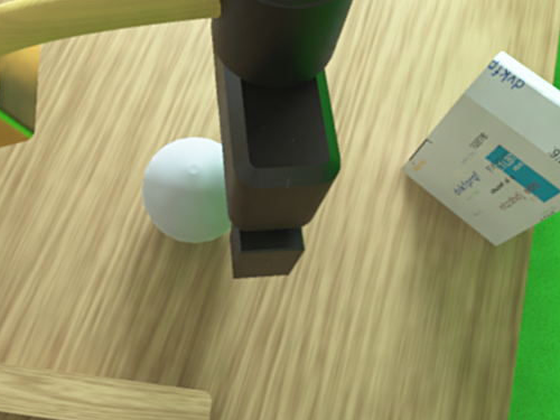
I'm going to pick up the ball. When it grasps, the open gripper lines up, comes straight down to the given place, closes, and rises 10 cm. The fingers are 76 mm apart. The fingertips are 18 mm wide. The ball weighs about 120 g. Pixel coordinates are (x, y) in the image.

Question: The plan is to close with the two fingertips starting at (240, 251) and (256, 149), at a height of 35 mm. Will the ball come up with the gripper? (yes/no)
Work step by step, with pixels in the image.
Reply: Way in: clear.
The fingers overlap it by 22 mm from their tips.
They only catch its edge, so the first finger pushes it aside.
Answer: no
